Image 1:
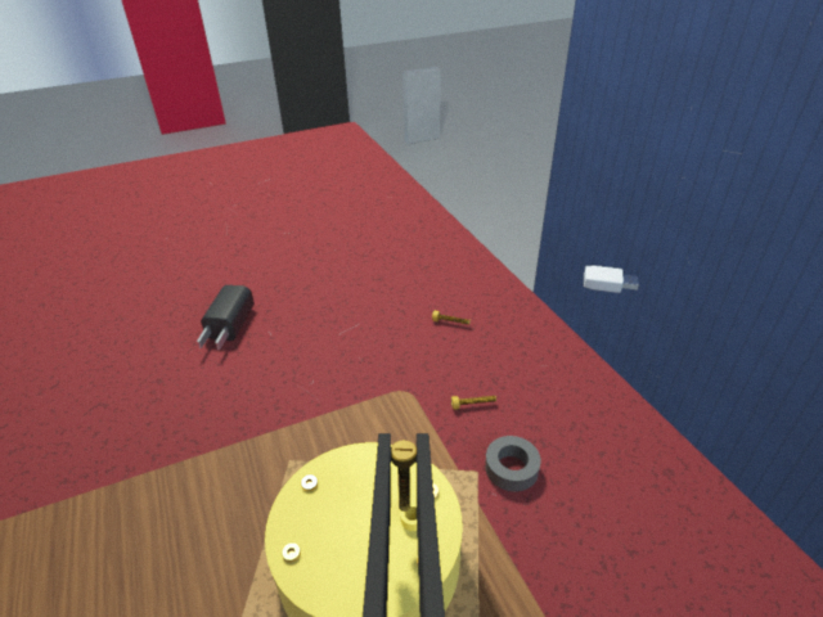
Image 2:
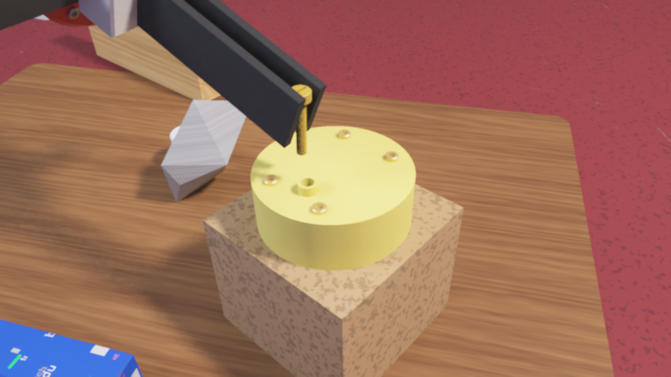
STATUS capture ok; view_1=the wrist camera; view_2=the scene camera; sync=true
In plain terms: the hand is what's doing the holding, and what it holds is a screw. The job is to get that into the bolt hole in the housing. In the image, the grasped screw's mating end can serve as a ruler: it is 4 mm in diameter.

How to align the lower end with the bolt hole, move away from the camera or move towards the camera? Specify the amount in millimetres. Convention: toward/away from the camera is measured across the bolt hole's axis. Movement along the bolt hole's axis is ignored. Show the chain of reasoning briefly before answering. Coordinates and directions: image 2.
Image 2: lower end at (301, 152), bolt hole at (307, 182)
Image 1: lower end at (404, 506), bolt hole at (412, 513)
Let g be the gap along the axis, d the offset away from image 2's camera, and s the offset to the right in image 2
s ≈ -1.5 mm
In image 2 it looks 11.0 mm out along the axis: 0.79 g + 0.61 d = 11.0
In image 1 it looks 2.0 mm out along the axis: 0.52 g - 0.55 d + 0.65 s = 2.0
Solving: g = 10.5 mm, d = 4.5 mm
Final answer: 4.5 mm towards
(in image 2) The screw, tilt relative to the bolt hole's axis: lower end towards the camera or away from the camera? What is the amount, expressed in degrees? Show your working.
If it were straight, the screw would be seen about 55° from end-on
It's seen about 53° from end-on
Its top leans 55 - 53 = 2° towards the camera, so its lower end points away from the camera
Final answer: 2 deg away
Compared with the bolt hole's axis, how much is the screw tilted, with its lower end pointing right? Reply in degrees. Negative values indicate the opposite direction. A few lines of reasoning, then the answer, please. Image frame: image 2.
Lower end at (301, 152)
20 mm back along its center line: (300, 106)
If it were straight, that would be at (298, 105)
The difference has a component of 2.2 px right
At about 2.91 px/mm, that's 2.2 / 2.91 = 0.8 mm
Its top leans asin(0.8 / 20) = 2° that way, so its lower end points left
Final answer: -2
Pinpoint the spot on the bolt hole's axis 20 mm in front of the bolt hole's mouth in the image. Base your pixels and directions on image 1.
(411, 477)
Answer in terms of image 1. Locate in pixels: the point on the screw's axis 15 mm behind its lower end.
(404, 475)
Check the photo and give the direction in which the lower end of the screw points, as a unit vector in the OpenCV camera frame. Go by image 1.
[0.00, 0.82, 0.57]
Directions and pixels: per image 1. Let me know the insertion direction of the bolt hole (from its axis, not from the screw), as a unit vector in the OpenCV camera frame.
[0.02, 0.78, 0.62]
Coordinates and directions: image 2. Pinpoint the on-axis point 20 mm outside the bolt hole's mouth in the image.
(304, 137)
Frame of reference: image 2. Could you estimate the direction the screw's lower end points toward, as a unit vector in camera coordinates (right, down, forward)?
[-0.02, 0.75, 0.66]
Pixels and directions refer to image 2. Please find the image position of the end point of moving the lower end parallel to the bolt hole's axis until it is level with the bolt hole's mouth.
(303, 175)
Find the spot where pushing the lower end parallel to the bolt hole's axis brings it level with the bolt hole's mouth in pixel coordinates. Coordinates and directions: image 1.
(405, 525)
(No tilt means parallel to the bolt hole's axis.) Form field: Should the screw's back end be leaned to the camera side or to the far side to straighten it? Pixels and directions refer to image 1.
The back end should be leaned 4° to the camera side.
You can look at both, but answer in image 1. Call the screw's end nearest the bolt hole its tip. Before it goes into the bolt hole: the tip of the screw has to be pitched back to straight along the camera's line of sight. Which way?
Away from the lens
